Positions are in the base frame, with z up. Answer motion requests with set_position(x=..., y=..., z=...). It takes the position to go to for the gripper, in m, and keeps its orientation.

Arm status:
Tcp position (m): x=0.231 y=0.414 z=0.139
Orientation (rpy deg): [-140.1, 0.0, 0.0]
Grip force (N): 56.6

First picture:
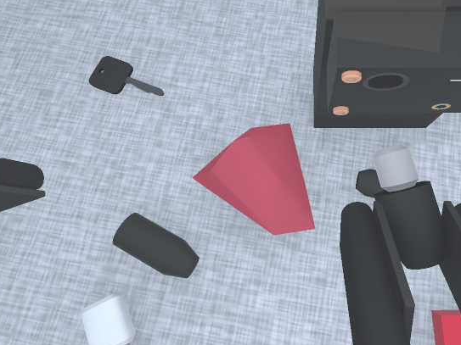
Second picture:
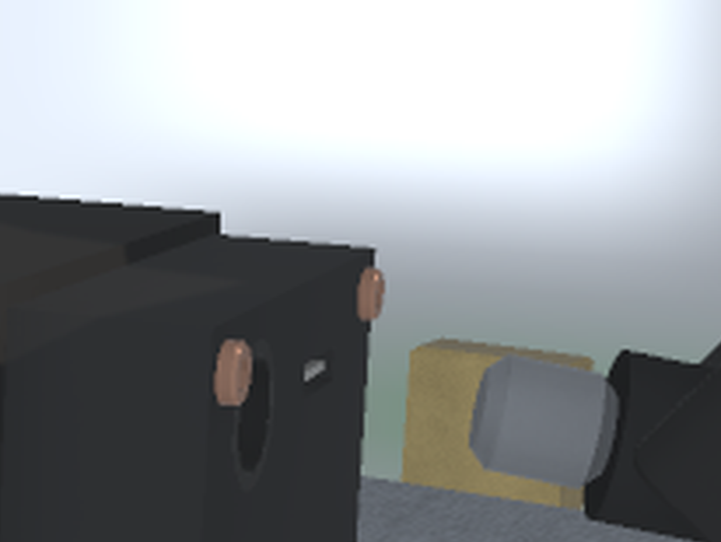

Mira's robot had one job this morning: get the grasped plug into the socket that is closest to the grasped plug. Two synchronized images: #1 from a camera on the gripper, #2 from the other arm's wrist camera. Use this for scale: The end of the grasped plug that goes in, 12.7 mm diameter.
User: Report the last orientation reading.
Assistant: [-140.1, 0.0, 0.0]
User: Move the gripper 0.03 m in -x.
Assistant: set_position(x=0.201, y=0.414, z=0.139)
